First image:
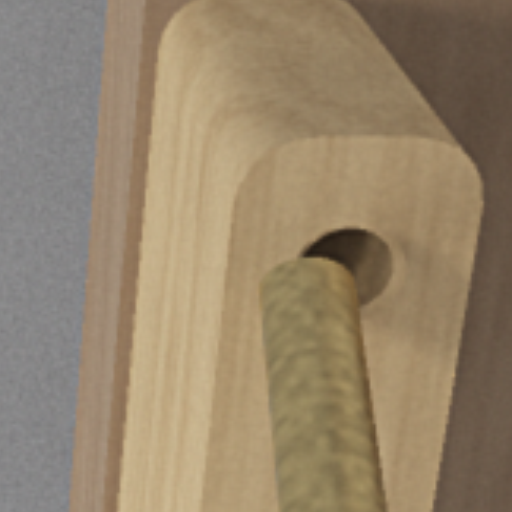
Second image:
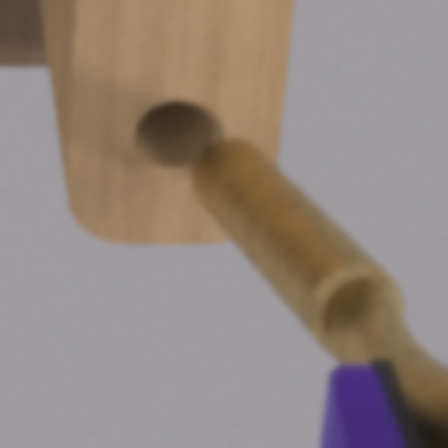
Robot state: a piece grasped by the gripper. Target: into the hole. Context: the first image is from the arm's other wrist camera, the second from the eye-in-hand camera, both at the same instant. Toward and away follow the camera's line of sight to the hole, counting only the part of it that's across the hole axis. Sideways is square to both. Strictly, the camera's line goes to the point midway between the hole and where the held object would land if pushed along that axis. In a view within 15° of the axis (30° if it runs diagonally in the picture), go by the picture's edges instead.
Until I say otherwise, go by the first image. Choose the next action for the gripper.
Tilt the piece's tail end 15 degrees right and 13 degrees to the near side, pivoting on its leading end. Shift the piece 3.3 mm right and 3.3 mm to the far side. Then guide it straight in.
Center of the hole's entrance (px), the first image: (348, 274)
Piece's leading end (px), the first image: (306, 283)
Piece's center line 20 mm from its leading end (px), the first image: (329, 484)
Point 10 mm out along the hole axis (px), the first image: (383, 336)
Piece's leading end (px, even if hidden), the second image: (228, 174)
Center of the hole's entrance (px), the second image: (175, 139)
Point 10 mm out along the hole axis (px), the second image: (191, 206)
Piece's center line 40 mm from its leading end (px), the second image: (395, 353)
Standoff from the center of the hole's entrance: 3.7 mm
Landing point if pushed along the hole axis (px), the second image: (221, 150)
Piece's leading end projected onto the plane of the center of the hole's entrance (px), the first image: (294, 261)
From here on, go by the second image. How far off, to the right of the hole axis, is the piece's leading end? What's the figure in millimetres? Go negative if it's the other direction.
4.0
